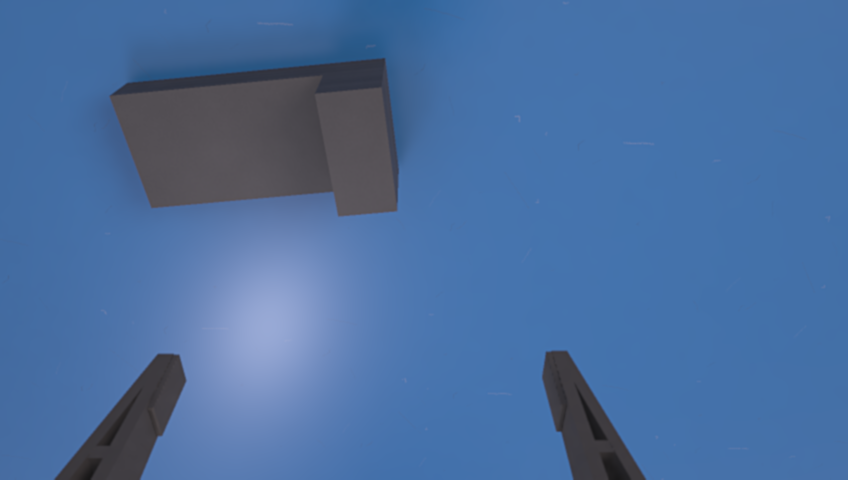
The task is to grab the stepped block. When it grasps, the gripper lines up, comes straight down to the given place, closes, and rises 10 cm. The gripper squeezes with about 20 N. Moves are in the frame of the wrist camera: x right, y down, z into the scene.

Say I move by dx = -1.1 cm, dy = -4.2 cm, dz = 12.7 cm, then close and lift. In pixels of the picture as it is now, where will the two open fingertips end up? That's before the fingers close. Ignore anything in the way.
(277, 206) and (458, 205)

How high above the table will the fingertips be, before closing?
2.3 cm

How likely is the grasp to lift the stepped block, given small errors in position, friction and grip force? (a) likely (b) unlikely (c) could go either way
b

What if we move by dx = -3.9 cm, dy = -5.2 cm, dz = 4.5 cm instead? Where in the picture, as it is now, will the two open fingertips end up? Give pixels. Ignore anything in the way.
(111, 155) and (379, 155)

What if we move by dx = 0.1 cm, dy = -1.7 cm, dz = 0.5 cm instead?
(197, 286) and (543, 284)
